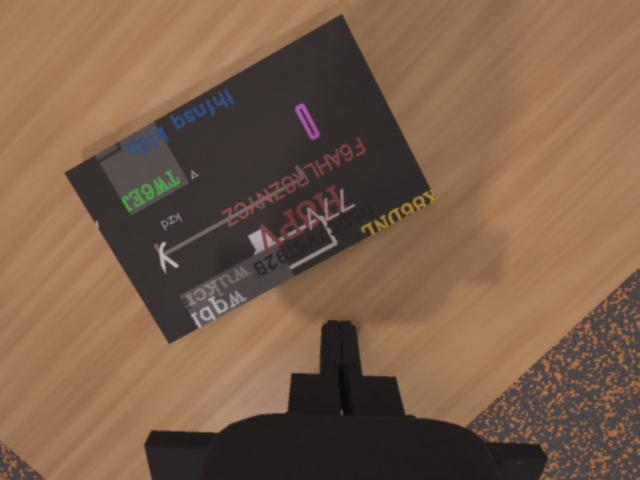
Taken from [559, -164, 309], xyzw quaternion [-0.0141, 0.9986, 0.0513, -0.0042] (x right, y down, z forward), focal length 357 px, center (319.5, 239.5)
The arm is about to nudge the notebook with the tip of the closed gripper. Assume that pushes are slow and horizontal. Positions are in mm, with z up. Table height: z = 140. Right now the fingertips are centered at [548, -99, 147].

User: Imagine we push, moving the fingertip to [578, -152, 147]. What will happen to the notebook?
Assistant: It slides along with almost no turn.

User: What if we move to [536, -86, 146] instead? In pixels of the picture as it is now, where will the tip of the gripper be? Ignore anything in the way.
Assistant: [361, 368]

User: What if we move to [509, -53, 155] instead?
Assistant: [419, 447]

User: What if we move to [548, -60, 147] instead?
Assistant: [334, 420]
